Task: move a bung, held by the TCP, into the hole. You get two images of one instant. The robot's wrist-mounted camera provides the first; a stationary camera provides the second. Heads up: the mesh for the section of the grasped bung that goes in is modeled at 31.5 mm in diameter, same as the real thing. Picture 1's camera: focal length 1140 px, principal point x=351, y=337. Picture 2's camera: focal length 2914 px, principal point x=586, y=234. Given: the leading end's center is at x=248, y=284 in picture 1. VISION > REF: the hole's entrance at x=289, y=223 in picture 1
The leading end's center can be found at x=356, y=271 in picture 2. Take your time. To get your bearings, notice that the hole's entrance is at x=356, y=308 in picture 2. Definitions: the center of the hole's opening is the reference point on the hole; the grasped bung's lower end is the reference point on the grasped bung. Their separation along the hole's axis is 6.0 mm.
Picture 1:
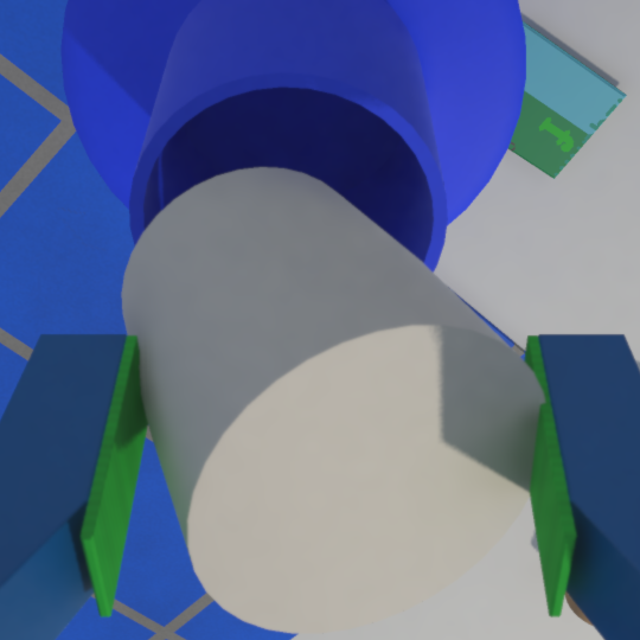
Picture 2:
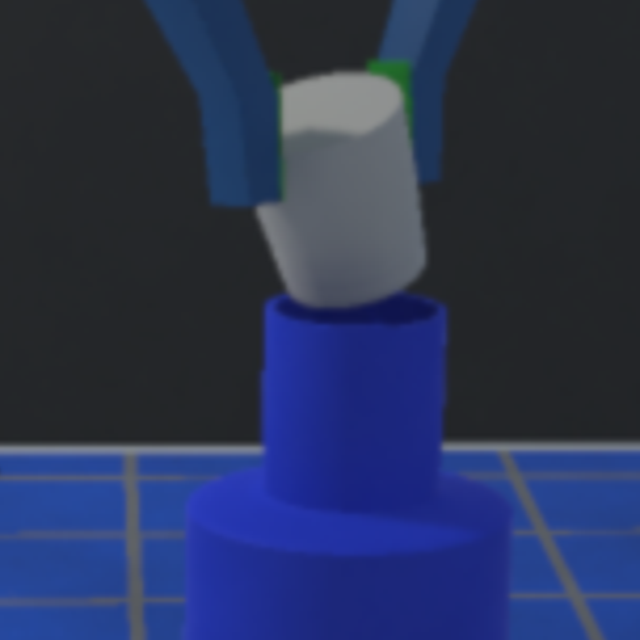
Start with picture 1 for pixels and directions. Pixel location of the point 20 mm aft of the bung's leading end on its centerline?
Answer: x=313, y=388
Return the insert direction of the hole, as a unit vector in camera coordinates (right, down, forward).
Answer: [-0.02, -0.57, 0.82]
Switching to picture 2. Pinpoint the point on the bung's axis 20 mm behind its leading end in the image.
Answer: x=334, y=182
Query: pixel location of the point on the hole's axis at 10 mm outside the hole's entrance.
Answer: x=357, y=258
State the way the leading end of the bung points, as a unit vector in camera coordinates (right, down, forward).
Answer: [0.18, 0.87, 0.46]
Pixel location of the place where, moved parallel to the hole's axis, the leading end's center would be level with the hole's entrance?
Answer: x=355, y=301
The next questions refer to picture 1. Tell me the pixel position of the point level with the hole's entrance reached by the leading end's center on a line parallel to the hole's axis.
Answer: x=251, y=255
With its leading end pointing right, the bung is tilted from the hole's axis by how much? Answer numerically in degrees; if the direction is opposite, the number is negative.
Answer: -21
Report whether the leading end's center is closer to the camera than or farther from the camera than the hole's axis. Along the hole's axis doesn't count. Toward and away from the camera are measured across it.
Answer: Farther
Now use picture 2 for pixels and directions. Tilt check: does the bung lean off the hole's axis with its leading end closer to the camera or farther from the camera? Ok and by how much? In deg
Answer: 16 deg farther
